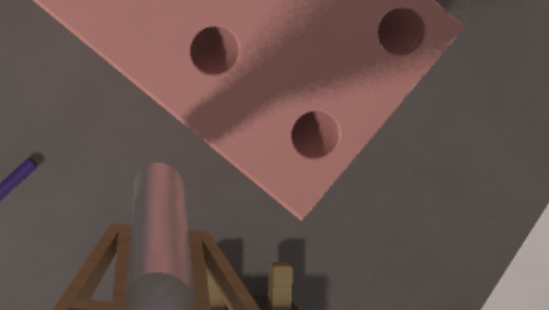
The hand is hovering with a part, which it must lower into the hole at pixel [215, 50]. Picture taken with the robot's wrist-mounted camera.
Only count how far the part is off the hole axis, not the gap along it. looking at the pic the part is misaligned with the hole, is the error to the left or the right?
to the left

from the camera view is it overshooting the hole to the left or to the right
to the left

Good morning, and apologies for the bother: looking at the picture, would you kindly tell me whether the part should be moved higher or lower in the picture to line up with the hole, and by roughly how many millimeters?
Higher, by 30.0 mm

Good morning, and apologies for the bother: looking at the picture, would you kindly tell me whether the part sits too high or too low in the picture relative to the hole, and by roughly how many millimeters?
Too low, by 30.0 mm

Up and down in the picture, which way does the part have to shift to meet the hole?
Up

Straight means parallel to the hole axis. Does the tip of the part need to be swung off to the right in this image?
No.
